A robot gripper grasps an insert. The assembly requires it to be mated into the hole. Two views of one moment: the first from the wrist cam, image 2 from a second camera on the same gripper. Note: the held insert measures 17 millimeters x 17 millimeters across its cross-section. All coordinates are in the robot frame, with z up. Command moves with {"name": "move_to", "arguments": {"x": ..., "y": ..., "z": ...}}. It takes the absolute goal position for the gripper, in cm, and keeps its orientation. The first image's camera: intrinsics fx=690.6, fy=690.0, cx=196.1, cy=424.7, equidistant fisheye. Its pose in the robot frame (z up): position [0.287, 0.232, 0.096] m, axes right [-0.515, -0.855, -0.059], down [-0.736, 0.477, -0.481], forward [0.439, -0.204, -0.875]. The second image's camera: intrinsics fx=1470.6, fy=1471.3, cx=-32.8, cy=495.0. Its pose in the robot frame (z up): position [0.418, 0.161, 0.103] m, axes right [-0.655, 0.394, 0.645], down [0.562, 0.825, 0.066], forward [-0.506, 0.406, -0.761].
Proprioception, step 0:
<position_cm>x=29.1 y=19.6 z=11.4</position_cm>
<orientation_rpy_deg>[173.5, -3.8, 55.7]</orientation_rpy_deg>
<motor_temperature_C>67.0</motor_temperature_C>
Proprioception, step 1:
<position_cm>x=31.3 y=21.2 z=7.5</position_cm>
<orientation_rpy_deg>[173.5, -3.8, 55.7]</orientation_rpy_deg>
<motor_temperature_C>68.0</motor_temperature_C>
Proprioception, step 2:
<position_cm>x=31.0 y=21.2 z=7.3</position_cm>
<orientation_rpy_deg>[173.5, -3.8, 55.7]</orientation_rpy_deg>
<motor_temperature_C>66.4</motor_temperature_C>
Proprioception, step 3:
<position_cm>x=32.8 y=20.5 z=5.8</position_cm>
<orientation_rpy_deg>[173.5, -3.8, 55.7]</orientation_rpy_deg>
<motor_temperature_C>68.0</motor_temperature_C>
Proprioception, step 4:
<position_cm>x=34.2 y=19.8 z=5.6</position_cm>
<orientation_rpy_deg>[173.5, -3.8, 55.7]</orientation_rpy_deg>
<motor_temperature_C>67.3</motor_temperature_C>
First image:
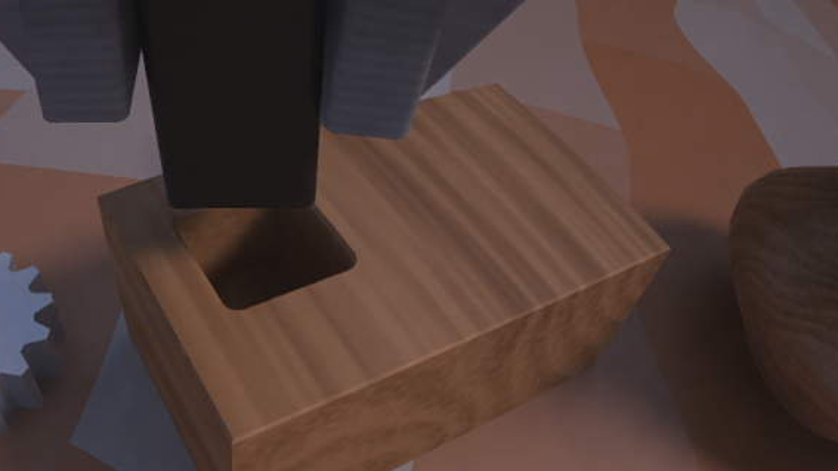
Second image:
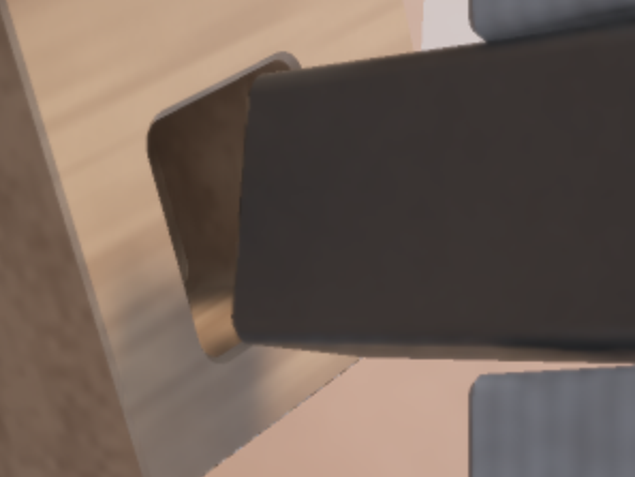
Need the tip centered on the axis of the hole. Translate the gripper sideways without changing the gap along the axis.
{"name": "move_to", "arguments": {"x": 33.7, "y": 19.9, "z": 5.6}}
